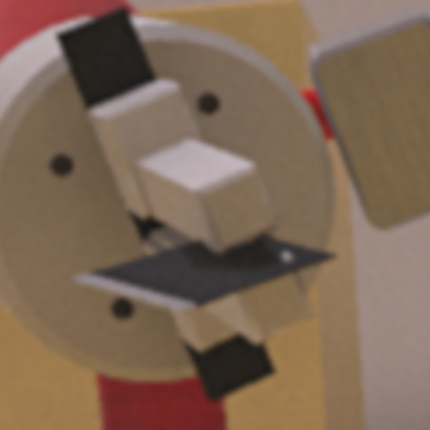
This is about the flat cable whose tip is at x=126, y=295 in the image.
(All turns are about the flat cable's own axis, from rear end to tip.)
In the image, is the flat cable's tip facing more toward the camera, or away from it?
toward

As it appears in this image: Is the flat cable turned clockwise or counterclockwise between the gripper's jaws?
clockwise
